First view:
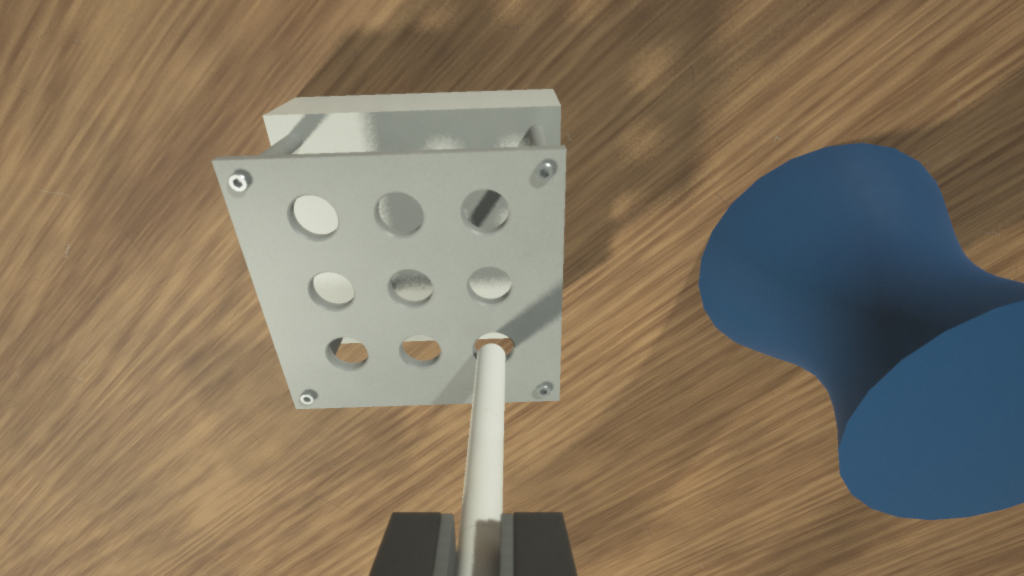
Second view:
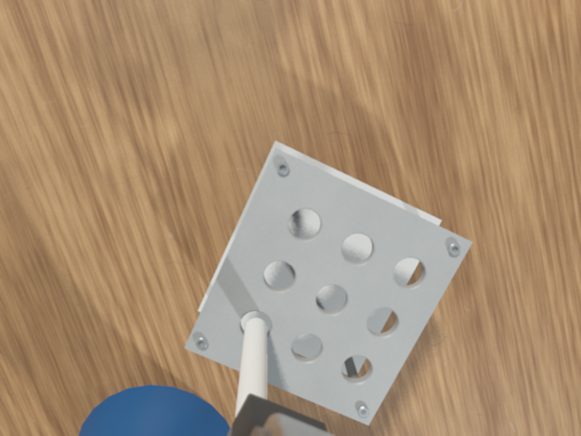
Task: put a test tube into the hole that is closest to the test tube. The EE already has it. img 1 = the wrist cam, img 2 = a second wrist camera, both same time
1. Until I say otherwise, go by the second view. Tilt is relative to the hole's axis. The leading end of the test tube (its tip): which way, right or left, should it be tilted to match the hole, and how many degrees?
Right, 3°
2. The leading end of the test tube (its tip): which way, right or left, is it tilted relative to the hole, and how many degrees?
Left, 3°
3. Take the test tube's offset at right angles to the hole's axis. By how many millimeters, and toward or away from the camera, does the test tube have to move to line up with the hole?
0.7 mm away from the camera.
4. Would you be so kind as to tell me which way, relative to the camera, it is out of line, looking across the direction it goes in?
Toward the camera
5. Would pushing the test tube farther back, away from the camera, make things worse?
No
